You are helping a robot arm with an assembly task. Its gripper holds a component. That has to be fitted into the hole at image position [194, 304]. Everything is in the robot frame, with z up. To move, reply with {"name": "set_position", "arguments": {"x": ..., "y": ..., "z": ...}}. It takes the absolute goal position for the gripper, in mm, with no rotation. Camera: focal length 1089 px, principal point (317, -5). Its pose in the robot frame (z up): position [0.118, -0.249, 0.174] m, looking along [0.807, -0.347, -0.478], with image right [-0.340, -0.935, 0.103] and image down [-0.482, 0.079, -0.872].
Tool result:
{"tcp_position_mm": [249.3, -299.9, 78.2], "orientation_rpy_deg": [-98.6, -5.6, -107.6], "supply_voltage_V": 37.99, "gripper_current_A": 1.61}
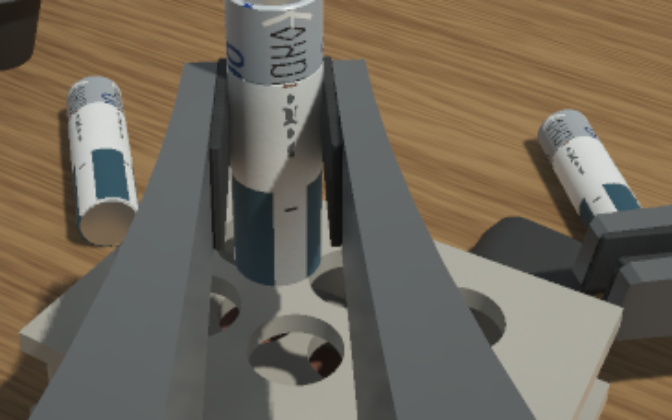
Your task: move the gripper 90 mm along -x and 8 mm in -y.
{"name": "set_position", "arguments": {"x": 159.3, "y": -307.9, "z": 78.2}}
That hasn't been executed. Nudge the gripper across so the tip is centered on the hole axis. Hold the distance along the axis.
{"name": "set_position", "arguments": {"x": 259.4, "y": -288.0, "z": 76.6}}
